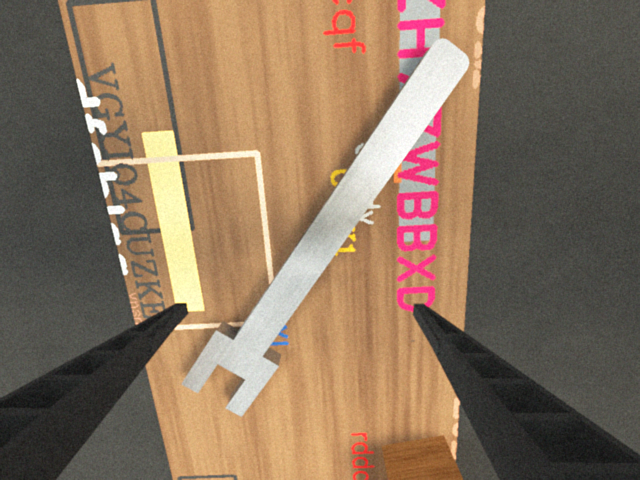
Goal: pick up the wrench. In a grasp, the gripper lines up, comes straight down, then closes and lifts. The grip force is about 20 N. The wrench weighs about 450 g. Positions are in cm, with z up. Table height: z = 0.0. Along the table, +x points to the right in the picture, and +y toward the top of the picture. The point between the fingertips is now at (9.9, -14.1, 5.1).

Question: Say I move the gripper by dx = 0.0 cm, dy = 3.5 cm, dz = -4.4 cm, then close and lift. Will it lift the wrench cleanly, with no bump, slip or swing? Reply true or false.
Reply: false

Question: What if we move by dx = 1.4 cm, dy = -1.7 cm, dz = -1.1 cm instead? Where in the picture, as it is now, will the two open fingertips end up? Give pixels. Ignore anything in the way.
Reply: (233, 330) and (434, 331)

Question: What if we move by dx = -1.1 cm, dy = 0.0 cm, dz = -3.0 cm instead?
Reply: (191, 280) and (374, 281)

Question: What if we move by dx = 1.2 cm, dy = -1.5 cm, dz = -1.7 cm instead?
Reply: (231, 319) and (425, 320)

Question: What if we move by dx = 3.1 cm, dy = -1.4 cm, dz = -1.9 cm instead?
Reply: (271, 315) and (463, 316)

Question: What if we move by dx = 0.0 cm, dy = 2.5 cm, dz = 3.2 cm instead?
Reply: (132, 282) and (450, 284)

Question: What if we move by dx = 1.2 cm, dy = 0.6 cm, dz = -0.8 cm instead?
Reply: (220, 288) and (436, 288)
